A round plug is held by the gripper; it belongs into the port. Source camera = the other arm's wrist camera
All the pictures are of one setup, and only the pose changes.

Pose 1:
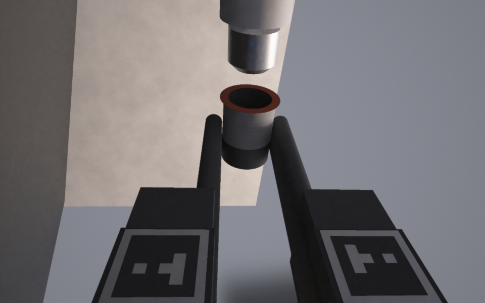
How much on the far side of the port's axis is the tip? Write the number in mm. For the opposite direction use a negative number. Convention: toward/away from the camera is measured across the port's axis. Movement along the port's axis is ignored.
-4.2

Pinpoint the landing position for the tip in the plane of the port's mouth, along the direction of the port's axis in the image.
(248, 103)

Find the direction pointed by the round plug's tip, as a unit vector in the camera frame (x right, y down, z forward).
[-0.05, 0.78, 0.62]

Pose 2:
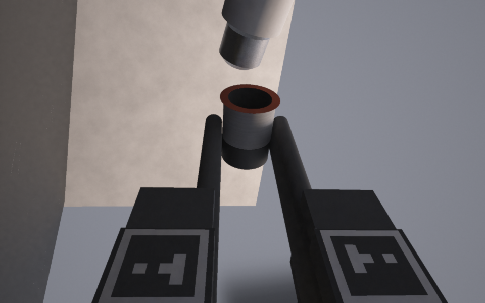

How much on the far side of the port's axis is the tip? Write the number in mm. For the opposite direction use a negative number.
8.4

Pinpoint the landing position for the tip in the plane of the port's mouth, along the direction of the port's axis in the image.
(236, 85)

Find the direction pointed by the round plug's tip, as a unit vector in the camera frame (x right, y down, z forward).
[-0.30, 0.69, 0.66]

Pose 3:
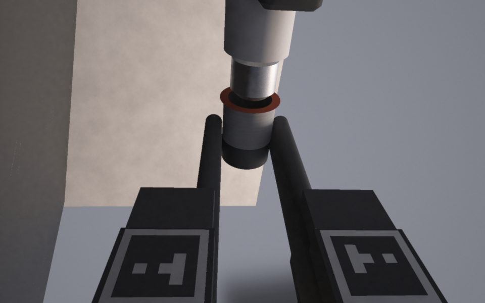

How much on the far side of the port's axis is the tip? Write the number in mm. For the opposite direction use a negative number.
-2.8

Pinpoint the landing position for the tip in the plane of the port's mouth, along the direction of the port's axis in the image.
(251, 102)

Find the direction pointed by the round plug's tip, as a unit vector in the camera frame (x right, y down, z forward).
[-0.07, 0.79, 0.61]

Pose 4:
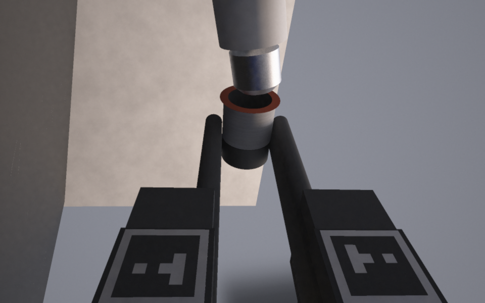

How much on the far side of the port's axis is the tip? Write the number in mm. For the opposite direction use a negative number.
-6.5

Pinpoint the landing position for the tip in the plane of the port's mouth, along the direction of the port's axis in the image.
(255, 108)

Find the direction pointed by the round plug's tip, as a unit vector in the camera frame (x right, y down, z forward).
[0.12, 0.85, 0.51]
